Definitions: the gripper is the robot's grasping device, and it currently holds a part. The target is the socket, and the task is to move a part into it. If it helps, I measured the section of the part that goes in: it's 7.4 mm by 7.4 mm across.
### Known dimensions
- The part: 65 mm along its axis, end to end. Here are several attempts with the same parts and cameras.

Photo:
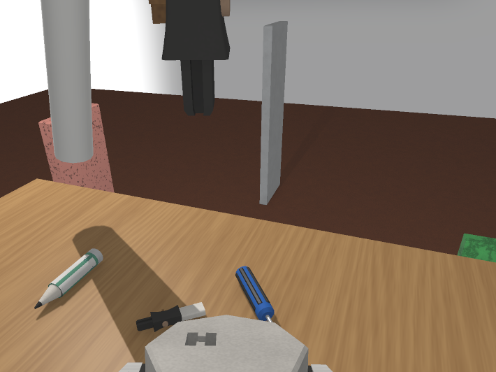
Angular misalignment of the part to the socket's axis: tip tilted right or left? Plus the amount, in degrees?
Right, 2.4°
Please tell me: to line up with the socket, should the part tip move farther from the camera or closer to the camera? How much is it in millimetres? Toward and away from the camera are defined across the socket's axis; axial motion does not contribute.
Closer, 3.8 mm
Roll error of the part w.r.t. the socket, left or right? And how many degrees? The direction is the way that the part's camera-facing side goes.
Left, 2.1°
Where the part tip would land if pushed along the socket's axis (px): [200, 332]

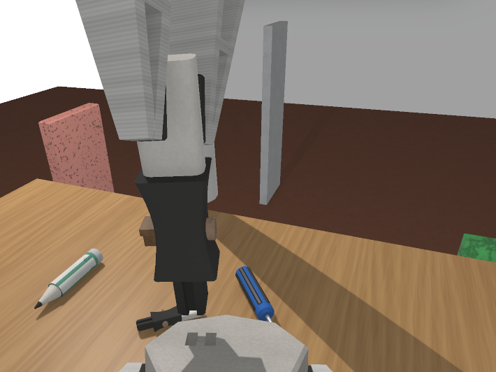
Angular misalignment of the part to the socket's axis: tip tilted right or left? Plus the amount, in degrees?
Right, 5.5°
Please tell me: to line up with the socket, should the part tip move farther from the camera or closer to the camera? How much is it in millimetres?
Closer, 3.2 mm
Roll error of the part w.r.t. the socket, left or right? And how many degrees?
Left, 3.8°
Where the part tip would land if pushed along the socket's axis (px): [194, 334]

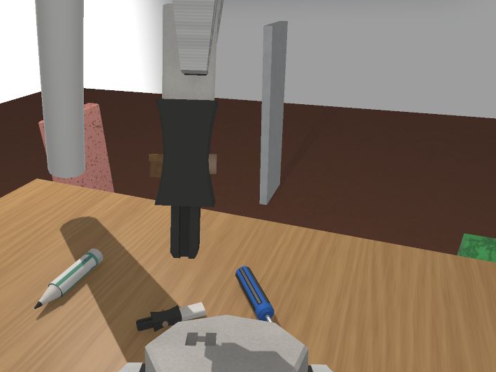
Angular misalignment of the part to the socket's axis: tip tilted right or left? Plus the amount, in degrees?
Left, 1.6°
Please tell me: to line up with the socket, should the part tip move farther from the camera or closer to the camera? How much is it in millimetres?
Closer, 6.4 mm
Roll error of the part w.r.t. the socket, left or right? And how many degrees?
0.0°
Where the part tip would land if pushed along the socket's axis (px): [185, 329]

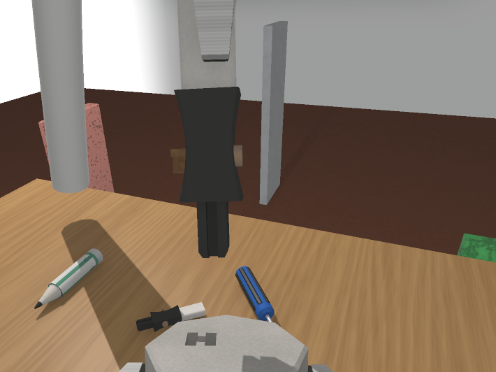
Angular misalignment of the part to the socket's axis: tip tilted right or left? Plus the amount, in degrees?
Right, 2.0°
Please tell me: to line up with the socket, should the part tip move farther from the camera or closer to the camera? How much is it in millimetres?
Farther, 0.3 mm
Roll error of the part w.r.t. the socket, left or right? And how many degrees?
Left, 4.6°
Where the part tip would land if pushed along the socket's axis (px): [214, 339]

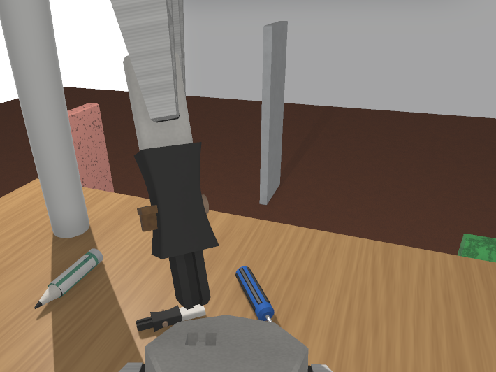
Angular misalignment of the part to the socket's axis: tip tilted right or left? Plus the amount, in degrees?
Right, 9.6°
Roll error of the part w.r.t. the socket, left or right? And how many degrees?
Right, 23.4°
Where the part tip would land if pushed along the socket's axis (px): [194, 339]

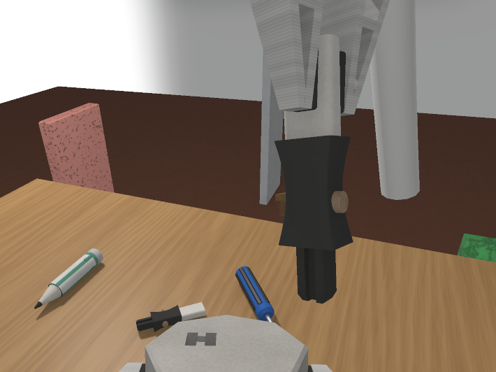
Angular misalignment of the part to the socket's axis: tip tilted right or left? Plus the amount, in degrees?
Right, 3.1°
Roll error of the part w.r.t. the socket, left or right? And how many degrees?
Left, 39.3°
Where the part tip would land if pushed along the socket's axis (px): [316, 341]

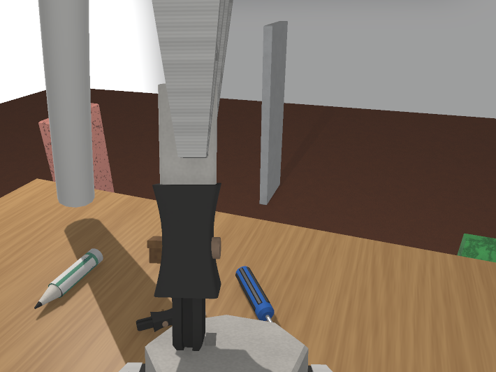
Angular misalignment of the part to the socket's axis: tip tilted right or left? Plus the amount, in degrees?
0.0°
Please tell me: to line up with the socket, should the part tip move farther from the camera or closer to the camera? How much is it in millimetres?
Farther, 4.0 mm
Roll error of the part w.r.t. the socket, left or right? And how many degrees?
Left, 3.3°
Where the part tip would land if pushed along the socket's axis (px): [189, 346]

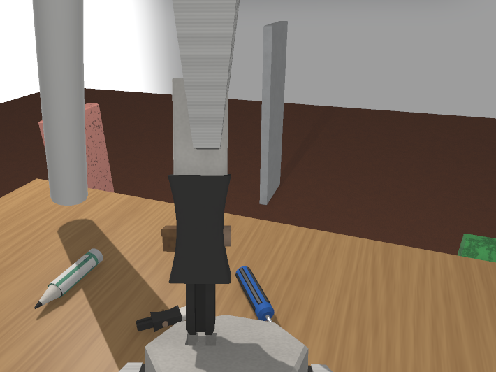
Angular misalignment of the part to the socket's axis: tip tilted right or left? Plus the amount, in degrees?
0.0°
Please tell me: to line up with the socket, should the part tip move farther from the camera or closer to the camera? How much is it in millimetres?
0.0 mm
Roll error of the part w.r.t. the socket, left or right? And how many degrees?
0.0°
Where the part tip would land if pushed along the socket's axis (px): [201, 338]
